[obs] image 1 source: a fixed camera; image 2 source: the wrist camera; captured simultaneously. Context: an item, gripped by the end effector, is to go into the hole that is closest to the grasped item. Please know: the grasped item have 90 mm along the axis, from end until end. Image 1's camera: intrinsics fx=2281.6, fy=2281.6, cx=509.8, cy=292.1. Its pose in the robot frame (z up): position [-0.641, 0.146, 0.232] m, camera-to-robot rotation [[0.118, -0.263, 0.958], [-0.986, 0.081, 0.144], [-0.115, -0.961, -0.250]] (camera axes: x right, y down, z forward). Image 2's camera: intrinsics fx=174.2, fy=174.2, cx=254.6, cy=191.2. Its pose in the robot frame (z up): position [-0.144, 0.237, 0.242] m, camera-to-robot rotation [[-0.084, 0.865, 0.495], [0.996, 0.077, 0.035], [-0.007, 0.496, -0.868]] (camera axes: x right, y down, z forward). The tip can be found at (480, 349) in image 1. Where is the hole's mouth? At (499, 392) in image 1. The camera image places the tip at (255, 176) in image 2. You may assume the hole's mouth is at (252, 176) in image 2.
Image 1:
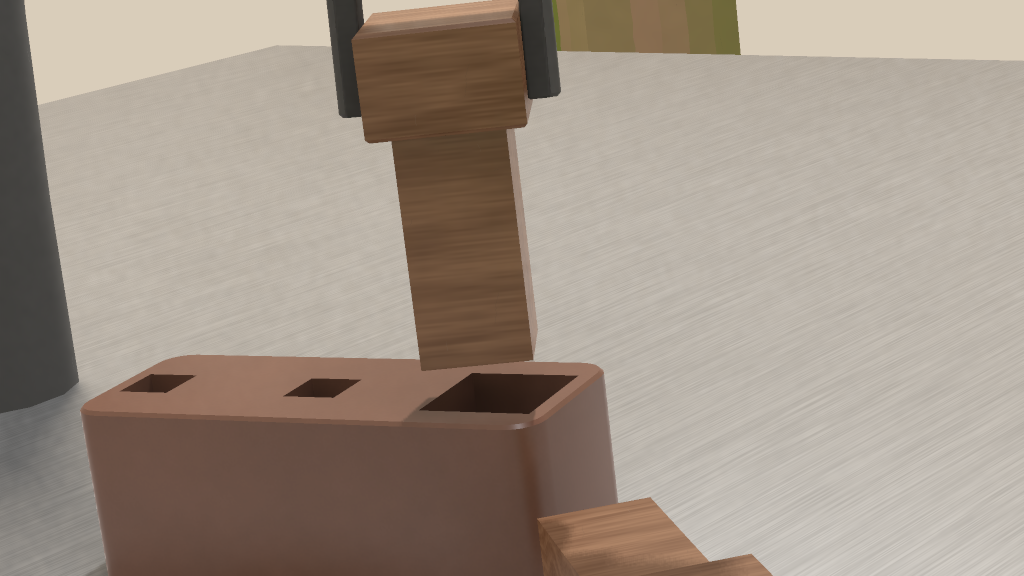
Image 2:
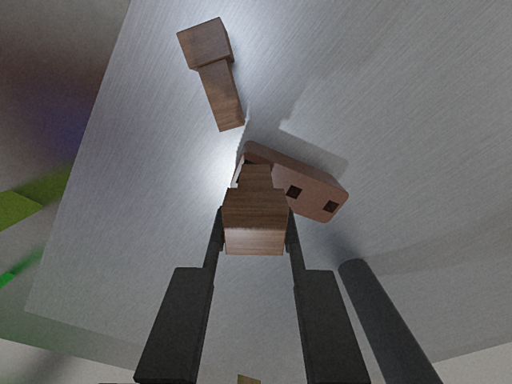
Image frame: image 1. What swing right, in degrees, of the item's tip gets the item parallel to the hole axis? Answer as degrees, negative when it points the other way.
0
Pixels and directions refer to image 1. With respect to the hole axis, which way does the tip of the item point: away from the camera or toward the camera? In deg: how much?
0 degrees
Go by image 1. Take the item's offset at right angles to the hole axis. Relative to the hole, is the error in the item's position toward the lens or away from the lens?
Toward the lens
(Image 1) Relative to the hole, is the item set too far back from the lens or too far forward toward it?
Too far forward toward the lens, 5.6 mm.
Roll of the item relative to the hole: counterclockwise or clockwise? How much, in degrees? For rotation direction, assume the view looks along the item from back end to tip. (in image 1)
counterclockwise, 22 degrees
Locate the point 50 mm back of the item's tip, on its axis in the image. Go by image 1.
(458, 167)
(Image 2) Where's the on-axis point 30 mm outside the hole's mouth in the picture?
(252, 188)
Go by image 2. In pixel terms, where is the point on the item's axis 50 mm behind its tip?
(255, 201)
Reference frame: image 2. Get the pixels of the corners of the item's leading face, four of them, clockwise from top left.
(241, 164), (269, 164), (268, 188), (242, 188)
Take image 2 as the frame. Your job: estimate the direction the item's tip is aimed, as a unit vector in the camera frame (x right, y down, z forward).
[0.01, -0.50, 0.87]
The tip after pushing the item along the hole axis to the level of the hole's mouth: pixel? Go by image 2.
(255, 171)
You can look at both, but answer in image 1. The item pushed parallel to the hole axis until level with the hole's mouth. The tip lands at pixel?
(487, 400)
